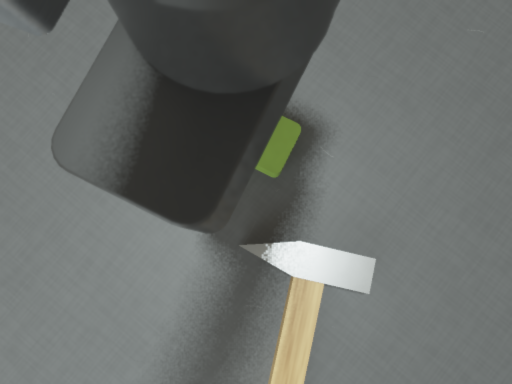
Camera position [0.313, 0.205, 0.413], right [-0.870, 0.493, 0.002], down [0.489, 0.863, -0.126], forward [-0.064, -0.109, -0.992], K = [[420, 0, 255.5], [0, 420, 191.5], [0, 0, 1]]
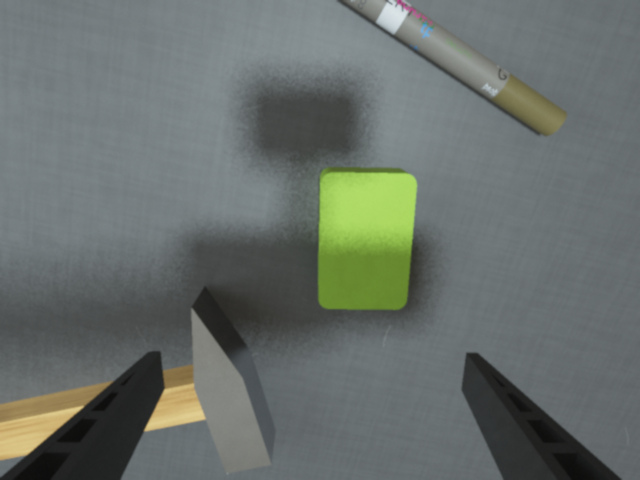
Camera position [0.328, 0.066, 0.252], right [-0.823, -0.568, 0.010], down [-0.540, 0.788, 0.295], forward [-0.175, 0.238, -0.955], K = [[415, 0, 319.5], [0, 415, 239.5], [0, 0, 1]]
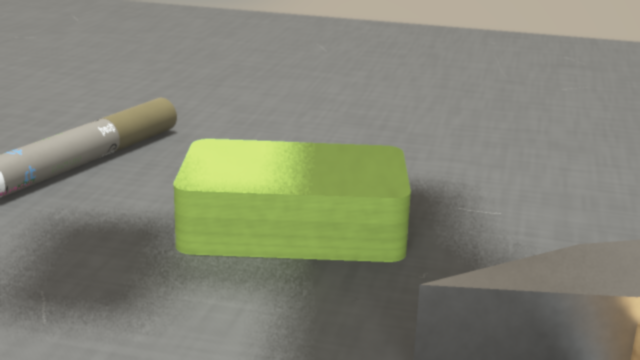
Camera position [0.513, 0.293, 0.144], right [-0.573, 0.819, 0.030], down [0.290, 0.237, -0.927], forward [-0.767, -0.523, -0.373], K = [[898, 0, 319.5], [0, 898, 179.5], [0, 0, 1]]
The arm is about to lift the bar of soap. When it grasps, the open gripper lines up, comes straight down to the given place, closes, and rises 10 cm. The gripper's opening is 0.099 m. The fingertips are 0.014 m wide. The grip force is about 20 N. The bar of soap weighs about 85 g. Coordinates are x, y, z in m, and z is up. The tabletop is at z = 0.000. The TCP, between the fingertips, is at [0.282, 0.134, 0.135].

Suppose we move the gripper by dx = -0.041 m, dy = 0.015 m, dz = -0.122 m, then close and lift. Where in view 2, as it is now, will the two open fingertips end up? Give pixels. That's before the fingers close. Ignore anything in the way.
[276, 304] and [432, 305]

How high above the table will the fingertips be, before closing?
0.012 m

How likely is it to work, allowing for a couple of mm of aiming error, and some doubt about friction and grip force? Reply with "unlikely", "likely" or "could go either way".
could go either way

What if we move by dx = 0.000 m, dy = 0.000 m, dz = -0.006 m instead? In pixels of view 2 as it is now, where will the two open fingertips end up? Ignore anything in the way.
[169, 359] and [457, 360]

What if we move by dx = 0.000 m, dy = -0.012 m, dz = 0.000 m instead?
[179, 344] and [486, 346]

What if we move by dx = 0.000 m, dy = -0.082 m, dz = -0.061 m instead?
[307, 144] and [540, 147]

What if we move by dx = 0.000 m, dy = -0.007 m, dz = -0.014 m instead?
[185, 333] and [463, 334]
